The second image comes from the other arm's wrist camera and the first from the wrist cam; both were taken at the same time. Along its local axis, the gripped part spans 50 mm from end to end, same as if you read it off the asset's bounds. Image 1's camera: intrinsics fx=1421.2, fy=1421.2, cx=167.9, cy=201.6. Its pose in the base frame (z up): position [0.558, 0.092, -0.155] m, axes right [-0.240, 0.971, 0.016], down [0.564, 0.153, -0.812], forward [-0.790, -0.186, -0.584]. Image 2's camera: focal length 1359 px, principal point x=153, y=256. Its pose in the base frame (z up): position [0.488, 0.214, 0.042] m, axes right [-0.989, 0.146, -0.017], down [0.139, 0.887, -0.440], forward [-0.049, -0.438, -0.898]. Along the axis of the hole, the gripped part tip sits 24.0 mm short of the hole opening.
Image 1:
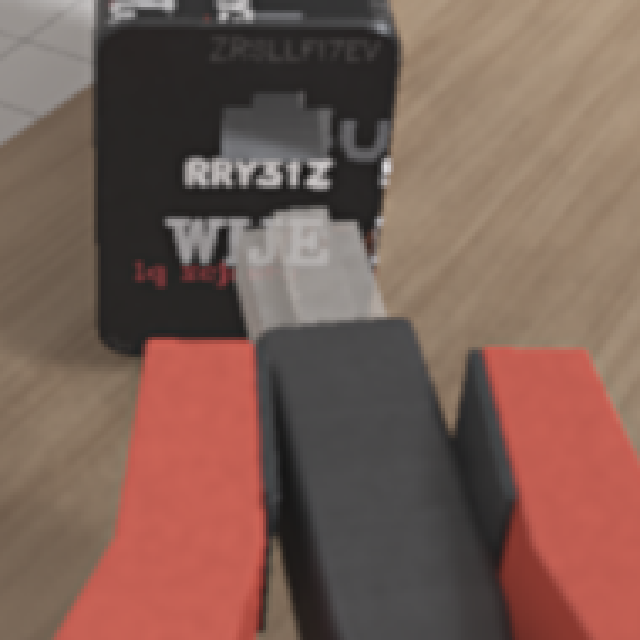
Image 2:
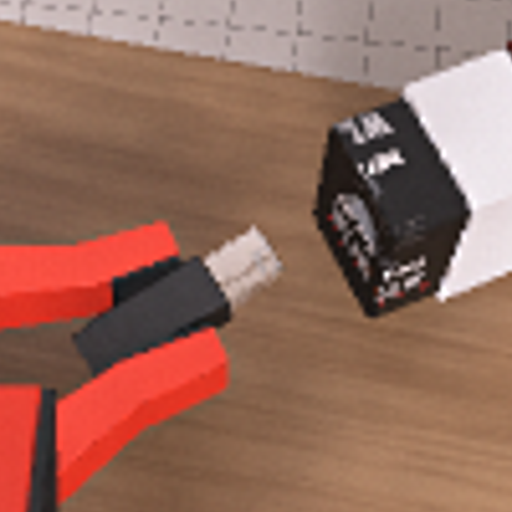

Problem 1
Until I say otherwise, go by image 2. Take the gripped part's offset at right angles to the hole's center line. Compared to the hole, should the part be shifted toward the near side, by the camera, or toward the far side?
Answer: Toward the far side, 2.1 mm.

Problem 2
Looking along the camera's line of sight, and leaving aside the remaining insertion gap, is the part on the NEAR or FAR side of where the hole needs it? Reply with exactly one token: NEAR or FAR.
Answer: NEAR

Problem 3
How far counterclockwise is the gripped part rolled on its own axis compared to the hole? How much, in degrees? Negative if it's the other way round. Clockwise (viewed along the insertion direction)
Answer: 0.0

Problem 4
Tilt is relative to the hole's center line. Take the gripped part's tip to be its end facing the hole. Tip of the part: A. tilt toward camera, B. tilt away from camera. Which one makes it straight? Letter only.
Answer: B

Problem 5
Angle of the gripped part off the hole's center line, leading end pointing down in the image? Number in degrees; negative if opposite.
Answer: -10.6

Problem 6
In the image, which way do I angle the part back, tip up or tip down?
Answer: Tip down
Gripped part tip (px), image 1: x=294, y=247
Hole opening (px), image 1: x=275, y=135
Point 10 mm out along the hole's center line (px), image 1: x=282, y=185
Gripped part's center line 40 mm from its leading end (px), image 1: x=395, y=609
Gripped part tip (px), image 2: x=270, y=251
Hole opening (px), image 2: x=362, y=220
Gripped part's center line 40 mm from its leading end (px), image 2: x=124, y=343
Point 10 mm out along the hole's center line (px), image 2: x=324, y=235
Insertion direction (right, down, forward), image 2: [0.92, -0.36, 0.16]
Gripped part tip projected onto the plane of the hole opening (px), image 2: x=363, y=215
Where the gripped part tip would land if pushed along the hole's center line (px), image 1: x=276, y=118
